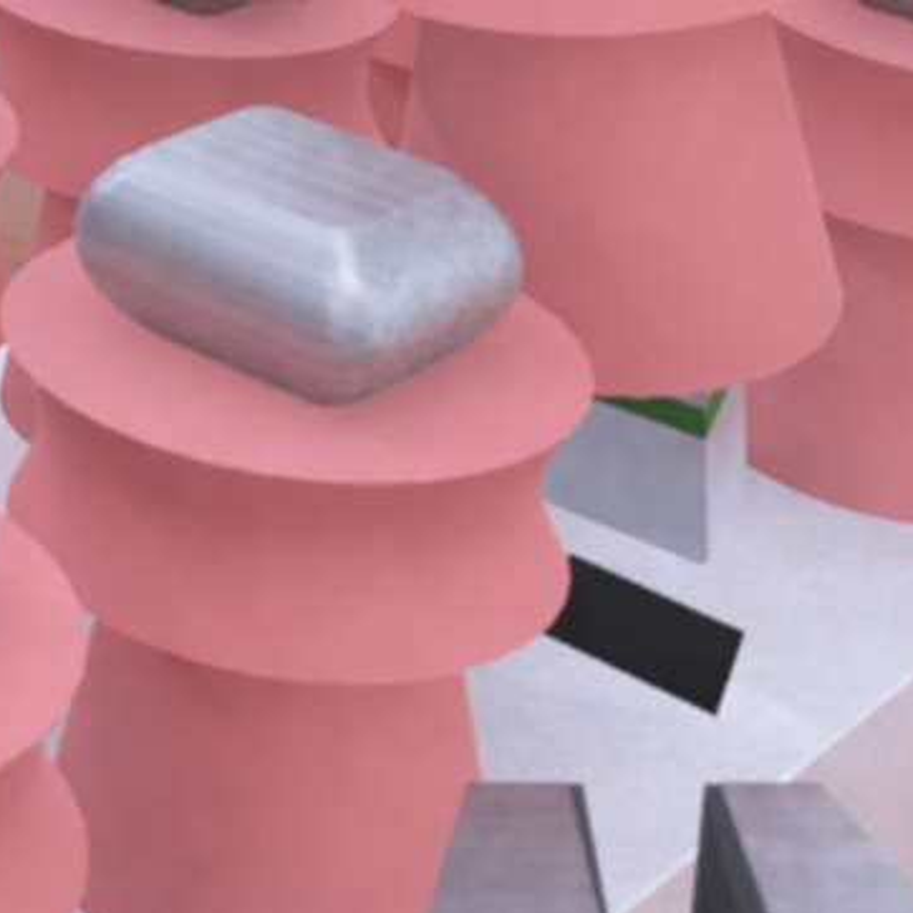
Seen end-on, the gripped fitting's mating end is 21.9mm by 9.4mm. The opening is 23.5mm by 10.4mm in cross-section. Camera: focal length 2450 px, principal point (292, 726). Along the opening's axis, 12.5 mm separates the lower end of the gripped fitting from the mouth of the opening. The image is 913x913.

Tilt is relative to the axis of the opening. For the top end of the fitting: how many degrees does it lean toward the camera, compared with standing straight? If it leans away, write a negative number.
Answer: +6°
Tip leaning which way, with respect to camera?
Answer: Away from the camera.
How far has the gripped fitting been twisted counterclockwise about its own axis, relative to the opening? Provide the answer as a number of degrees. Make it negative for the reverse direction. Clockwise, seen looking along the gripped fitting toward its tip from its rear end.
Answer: -3
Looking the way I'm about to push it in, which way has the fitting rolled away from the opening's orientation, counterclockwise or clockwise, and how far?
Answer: Clockwise, 3°.
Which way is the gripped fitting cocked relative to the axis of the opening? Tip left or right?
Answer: Right
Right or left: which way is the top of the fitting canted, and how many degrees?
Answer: Left, 9 degrees
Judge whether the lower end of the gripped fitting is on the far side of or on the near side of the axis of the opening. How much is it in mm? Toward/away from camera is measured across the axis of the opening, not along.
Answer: 3 mm to the near side
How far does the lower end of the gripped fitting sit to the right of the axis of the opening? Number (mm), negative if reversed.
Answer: -1
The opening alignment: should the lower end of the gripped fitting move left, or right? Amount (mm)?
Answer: 1 mm right
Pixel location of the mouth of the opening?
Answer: (616, 620)
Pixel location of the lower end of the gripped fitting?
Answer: (616, 481)
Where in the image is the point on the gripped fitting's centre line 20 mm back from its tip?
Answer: (602, 212)
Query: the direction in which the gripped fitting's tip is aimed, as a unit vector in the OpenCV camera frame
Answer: [0.13, 0.76, 0.63]
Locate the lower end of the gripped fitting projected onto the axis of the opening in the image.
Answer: (638, 464)
